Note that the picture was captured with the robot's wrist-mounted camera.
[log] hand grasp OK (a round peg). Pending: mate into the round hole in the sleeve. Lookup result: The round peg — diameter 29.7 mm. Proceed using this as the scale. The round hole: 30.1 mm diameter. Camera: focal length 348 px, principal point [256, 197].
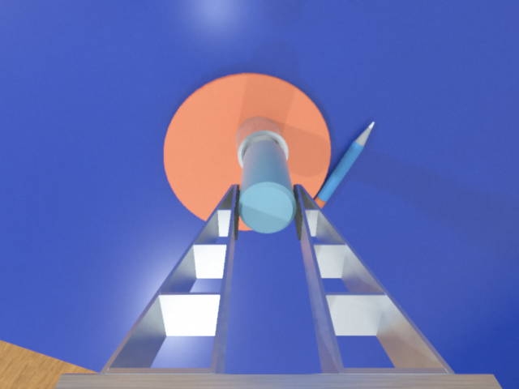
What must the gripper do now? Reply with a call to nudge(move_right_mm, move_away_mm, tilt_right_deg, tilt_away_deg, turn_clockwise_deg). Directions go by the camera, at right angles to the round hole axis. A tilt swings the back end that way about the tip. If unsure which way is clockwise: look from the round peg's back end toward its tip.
nudge(0.1, 7.1, 5, 5, 0)
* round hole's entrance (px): [263, 155]
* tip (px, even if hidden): [264, 159]
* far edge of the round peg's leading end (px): [269, 176]
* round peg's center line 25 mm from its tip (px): [265, 173]
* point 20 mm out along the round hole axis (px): [266, 165]
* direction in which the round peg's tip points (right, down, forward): [0.00, -0.44, 0.90]
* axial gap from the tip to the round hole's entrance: 26 mm
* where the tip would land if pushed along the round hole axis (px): [260, 146]
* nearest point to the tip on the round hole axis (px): [267, 168]
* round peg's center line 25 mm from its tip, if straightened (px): [269, 175]
